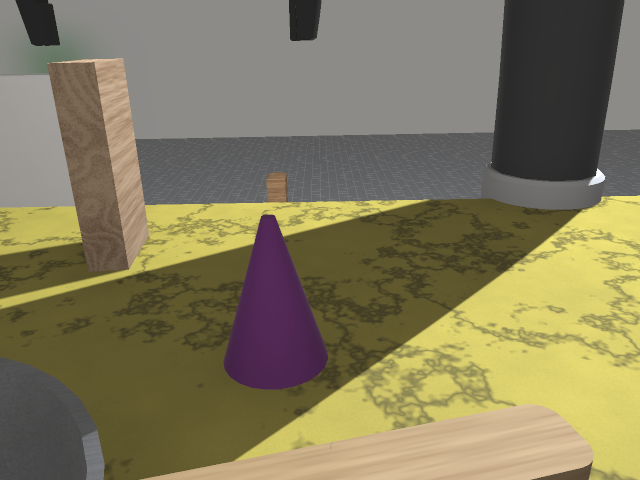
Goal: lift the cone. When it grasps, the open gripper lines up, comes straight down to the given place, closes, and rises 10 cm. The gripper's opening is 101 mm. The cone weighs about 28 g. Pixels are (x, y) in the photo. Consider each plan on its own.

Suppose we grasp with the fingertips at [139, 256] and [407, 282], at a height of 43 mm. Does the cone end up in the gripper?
No.

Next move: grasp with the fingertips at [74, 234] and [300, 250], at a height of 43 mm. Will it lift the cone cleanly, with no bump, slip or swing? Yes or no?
No

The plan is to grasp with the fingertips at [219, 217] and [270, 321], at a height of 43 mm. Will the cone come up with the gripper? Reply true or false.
false

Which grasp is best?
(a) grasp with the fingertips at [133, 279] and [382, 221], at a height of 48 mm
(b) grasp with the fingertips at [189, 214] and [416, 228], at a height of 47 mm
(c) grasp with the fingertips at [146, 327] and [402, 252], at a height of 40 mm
(a)
